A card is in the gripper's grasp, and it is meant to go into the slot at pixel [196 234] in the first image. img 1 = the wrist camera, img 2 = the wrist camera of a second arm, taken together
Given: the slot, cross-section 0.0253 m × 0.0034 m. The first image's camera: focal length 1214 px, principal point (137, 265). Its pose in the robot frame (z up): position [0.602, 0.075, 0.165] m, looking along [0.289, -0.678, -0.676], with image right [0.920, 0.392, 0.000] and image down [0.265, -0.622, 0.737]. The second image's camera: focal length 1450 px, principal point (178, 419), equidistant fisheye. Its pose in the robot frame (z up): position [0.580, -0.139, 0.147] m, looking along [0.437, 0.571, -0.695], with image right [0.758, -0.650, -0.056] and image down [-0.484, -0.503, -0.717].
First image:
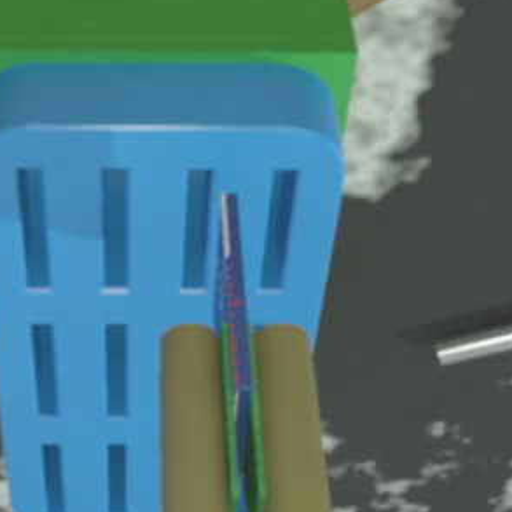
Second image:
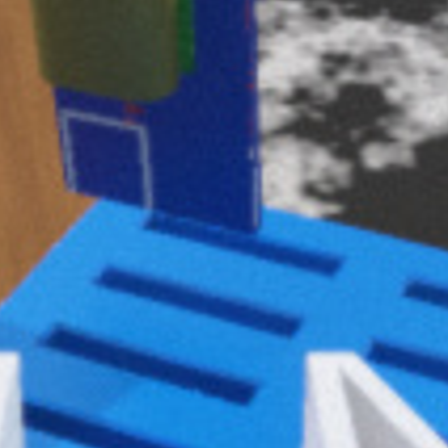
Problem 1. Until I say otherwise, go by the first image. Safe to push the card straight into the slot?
Not yet. Shift the card 4 mm left and 5 mm to the far side. Then push it straight in.
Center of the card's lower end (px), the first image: (224, 254)
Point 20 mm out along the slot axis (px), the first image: (201, 340)
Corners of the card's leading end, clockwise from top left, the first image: (221, 192), (237, 192), (227, 310), (212, 310)
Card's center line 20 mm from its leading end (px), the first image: (232, 369)
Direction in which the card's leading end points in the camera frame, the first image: [0.00, -0.74, 0.68]
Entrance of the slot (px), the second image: (195, 298)
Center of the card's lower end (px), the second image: (161, 208)
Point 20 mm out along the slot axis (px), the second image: (186, 154)
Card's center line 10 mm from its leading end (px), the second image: (156, 135)
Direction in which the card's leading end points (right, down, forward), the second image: [0.06, 0.72, 0.70]
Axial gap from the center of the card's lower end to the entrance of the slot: 9 mm
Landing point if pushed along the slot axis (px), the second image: (166, 270)
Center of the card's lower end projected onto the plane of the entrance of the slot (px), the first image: (221, 208)
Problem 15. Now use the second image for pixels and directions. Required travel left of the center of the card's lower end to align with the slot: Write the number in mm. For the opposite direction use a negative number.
-3
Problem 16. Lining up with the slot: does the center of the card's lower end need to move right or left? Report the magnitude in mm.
3 mm right
